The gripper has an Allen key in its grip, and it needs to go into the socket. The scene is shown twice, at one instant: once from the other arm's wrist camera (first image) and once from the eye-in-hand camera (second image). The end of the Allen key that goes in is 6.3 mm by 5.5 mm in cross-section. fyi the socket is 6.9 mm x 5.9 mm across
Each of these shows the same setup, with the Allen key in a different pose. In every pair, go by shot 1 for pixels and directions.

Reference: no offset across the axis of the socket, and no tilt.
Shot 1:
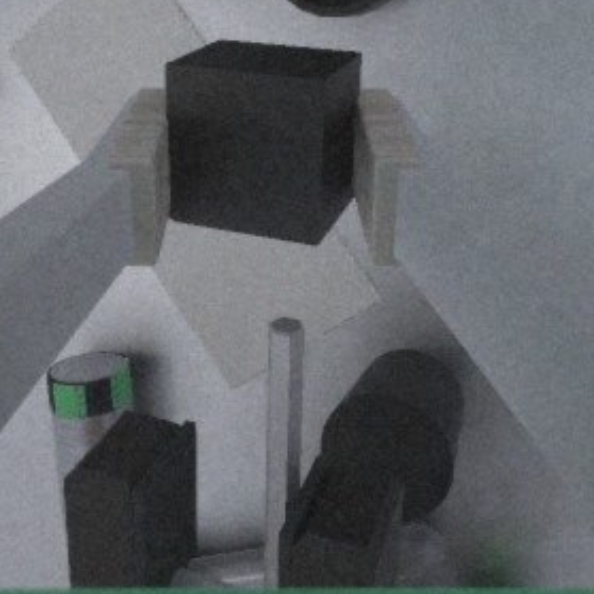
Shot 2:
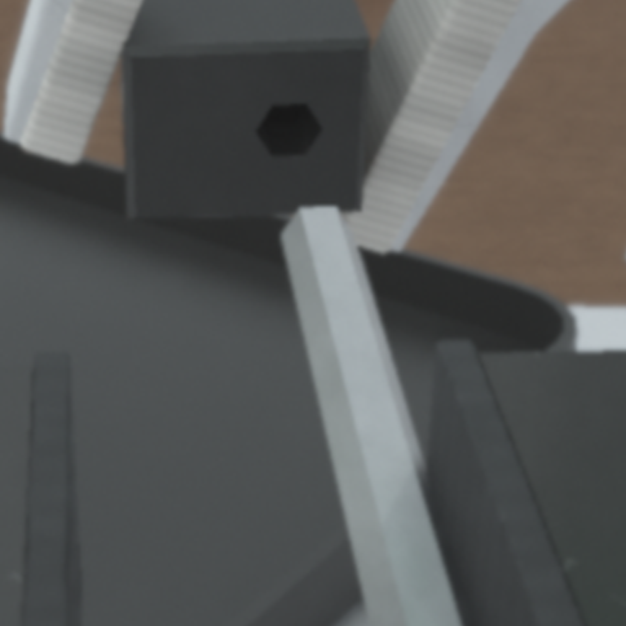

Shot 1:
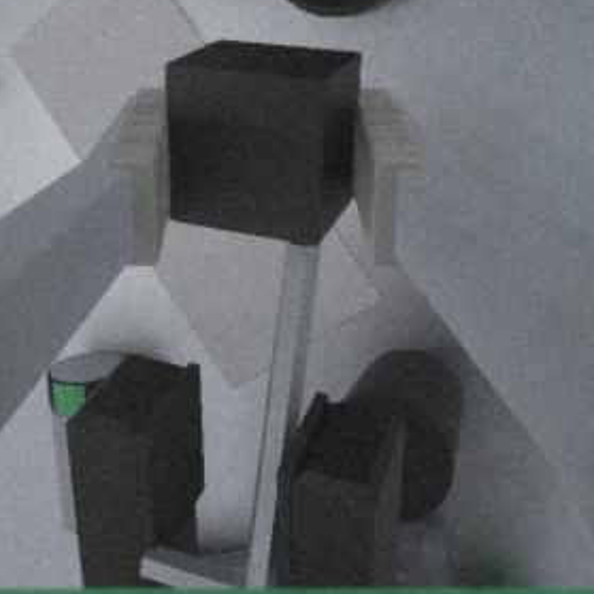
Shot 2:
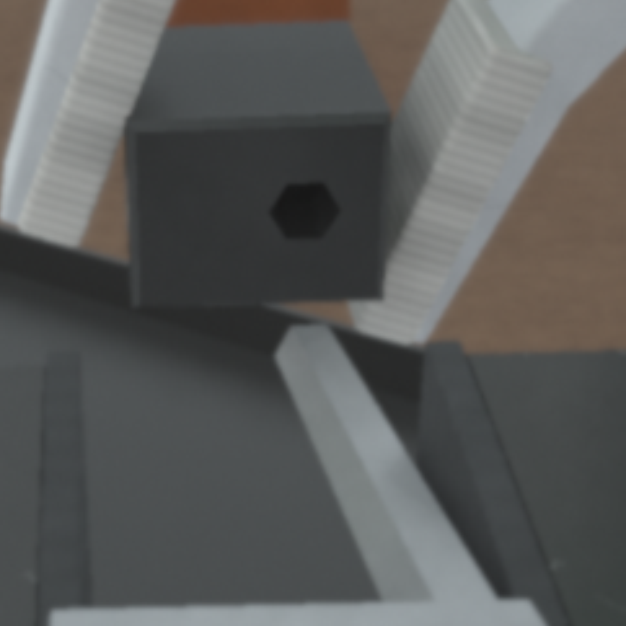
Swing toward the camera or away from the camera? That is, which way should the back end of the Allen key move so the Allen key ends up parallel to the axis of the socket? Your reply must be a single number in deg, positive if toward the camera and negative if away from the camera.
-17.1
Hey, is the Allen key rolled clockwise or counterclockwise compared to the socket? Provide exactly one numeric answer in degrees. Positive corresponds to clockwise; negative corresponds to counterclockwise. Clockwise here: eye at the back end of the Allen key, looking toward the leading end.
0.0
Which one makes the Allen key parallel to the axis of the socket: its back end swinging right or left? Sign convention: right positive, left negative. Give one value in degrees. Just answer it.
5.6
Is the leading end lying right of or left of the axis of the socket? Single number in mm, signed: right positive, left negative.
3
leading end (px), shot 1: (303, 241)
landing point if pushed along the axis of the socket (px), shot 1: (305, 194)

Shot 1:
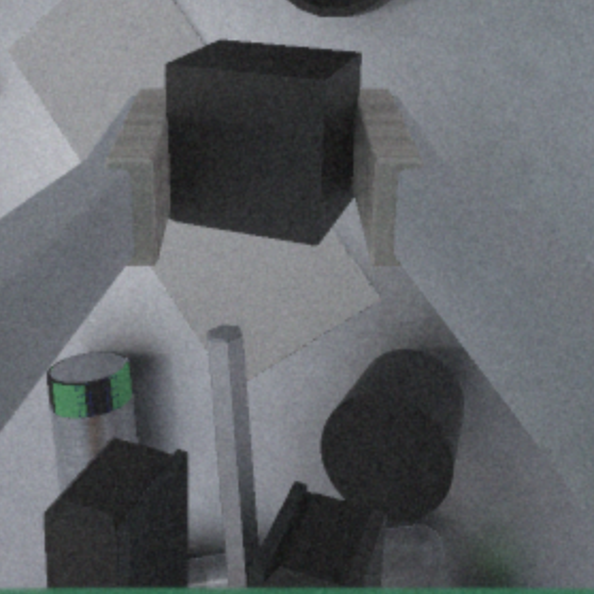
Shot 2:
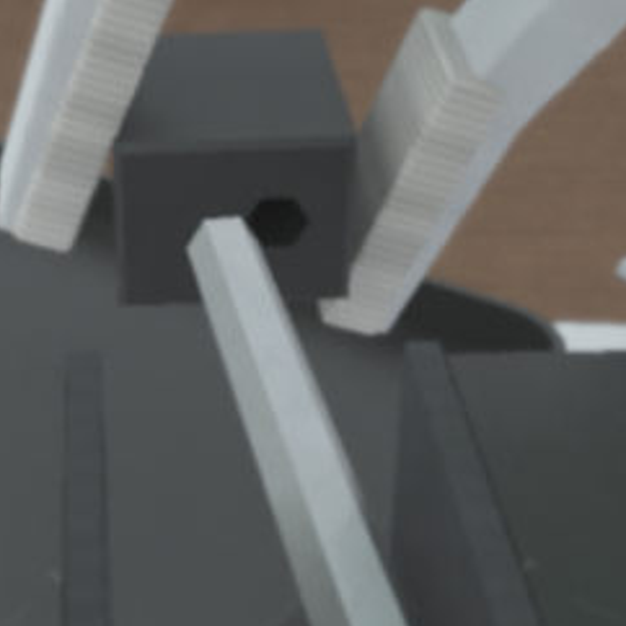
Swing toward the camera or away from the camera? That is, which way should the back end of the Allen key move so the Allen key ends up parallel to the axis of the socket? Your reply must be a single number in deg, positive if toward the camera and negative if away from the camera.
-4.9
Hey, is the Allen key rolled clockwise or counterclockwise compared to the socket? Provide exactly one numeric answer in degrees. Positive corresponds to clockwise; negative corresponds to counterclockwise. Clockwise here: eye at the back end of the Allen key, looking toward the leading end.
0.0
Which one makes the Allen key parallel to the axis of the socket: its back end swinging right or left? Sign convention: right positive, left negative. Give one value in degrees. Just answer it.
-4.5
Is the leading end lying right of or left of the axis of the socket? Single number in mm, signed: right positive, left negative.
-10
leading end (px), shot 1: (224, 331)
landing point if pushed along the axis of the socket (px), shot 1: (224, 231)

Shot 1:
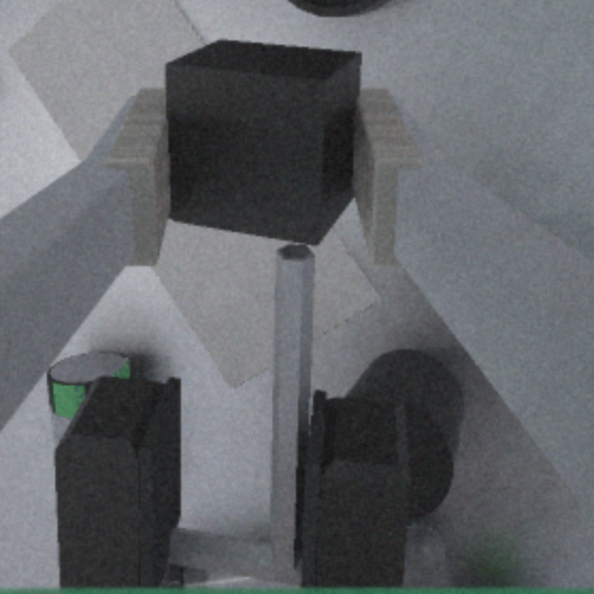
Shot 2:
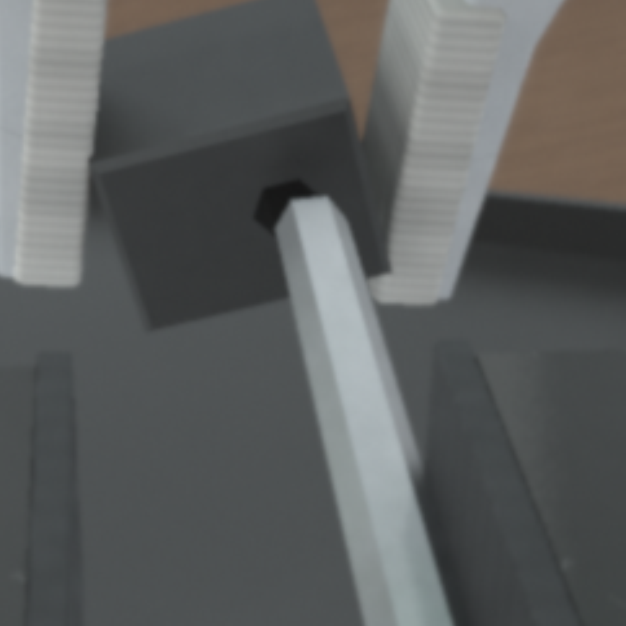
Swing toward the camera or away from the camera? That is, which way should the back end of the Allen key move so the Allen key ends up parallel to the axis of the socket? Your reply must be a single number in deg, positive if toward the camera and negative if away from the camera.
0.0
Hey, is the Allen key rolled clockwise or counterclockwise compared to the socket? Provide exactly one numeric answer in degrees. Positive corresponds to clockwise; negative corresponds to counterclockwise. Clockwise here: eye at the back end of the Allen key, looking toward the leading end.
9.4
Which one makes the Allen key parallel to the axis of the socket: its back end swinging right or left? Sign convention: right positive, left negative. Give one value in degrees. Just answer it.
0.0
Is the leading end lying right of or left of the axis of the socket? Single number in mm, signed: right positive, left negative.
1
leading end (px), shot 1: (295, 250)
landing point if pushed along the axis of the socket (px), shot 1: (296, 221)

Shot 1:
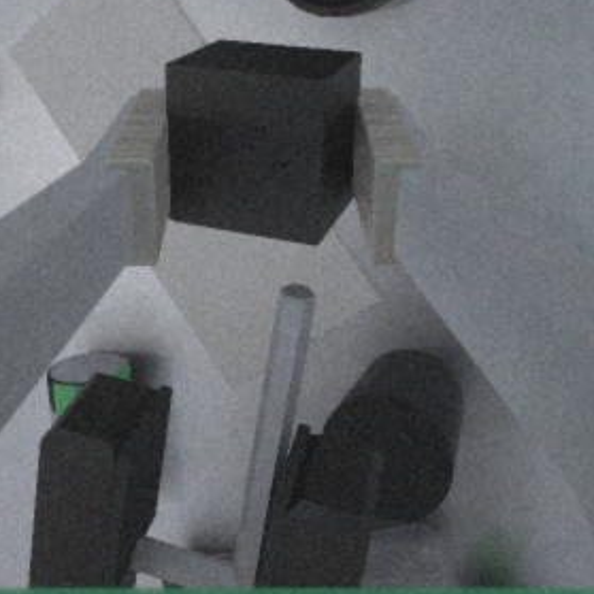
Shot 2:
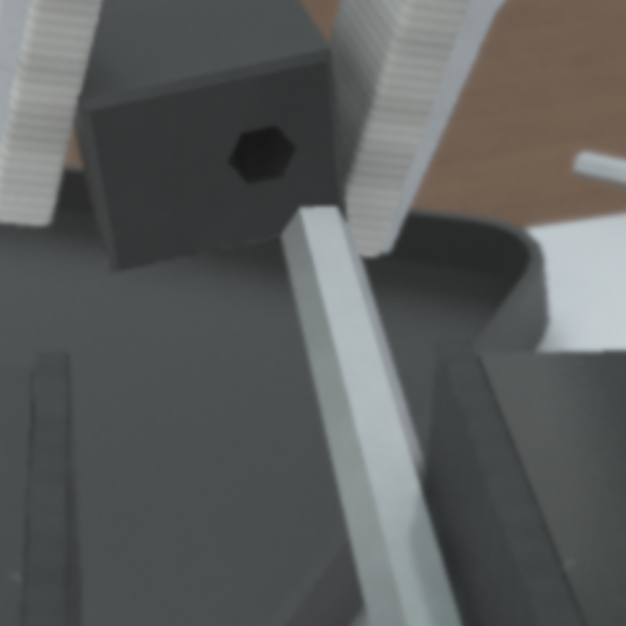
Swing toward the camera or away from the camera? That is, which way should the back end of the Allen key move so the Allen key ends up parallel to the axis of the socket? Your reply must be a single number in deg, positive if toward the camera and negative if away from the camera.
0.2
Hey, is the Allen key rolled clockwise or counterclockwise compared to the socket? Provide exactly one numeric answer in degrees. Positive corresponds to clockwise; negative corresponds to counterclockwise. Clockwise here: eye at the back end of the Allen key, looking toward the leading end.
7.2
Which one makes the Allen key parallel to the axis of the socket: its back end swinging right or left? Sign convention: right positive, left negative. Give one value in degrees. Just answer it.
7.6
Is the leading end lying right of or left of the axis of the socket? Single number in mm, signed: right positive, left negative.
2
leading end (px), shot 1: (298, 291)
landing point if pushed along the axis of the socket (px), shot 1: (300, 216)

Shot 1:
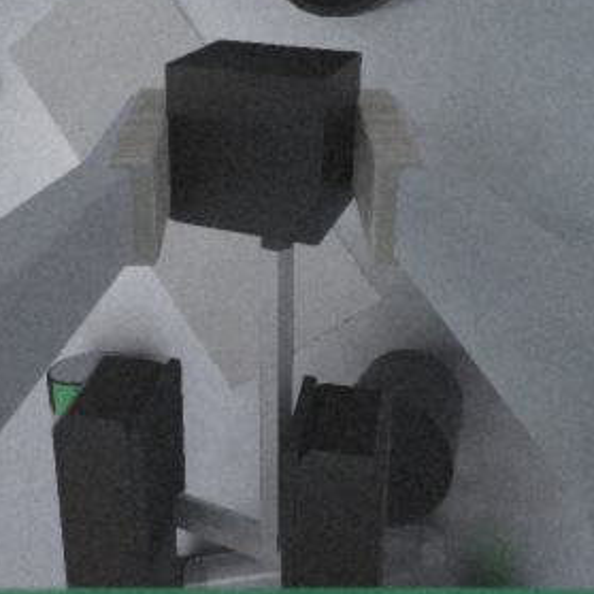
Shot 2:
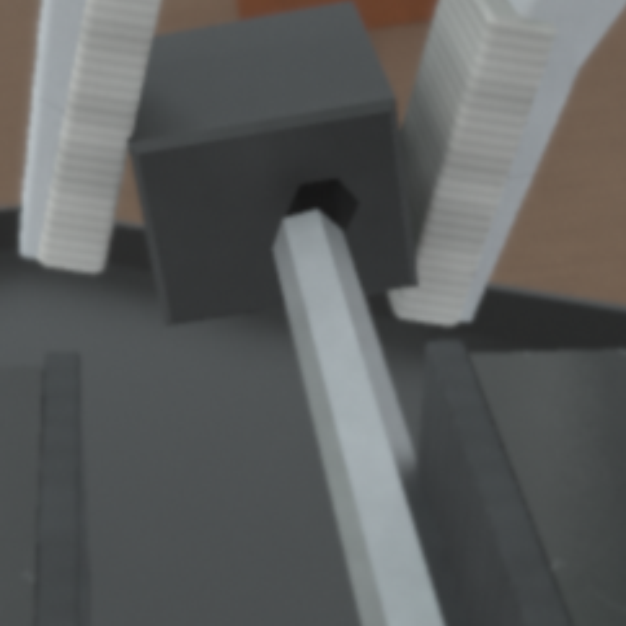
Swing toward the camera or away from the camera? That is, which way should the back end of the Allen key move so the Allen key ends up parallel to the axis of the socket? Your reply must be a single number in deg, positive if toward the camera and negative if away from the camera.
1.0
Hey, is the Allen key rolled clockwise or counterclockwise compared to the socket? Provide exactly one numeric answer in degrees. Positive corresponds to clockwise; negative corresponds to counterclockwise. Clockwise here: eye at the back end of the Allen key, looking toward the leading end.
-5.8
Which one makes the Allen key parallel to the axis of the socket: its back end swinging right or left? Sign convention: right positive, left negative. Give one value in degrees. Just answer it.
-1.0
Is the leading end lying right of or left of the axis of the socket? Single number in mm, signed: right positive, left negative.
-2
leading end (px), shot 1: (276, 240)
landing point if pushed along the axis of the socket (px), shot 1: (276, 214)
